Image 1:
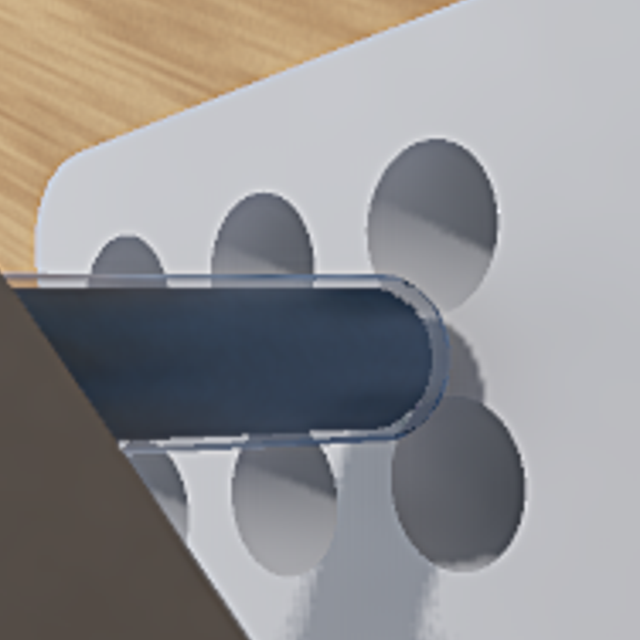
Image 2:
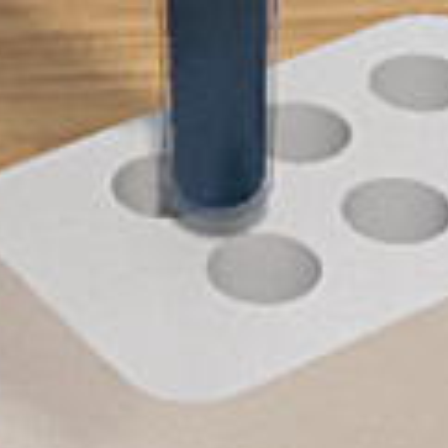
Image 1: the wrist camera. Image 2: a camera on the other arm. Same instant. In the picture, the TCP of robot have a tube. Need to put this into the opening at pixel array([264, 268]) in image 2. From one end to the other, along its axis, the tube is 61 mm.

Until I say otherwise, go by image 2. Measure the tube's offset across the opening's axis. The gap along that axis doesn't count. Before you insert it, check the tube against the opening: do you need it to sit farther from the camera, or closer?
Closer

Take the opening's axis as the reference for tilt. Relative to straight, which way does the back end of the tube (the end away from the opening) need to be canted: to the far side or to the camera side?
Far side

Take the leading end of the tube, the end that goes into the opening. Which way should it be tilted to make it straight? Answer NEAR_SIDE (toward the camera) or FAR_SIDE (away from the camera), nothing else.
NEAR_SIDE

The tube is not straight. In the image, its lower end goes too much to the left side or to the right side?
right

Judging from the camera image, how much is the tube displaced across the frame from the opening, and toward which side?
4.5 mm toward the left

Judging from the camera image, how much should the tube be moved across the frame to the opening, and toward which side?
4.5 mm toward the right

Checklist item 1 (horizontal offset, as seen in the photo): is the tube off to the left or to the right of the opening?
Left
